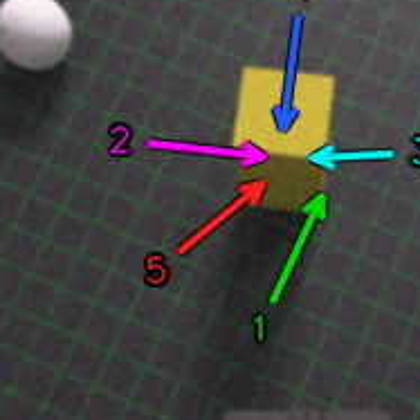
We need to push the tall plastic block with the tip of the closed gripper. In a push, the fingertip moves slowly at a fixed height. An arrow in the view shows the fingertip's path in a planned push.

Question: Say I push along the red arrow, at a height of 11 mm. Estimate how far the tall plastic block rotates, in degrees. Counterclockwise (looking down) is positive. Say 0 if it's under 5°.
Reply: 0
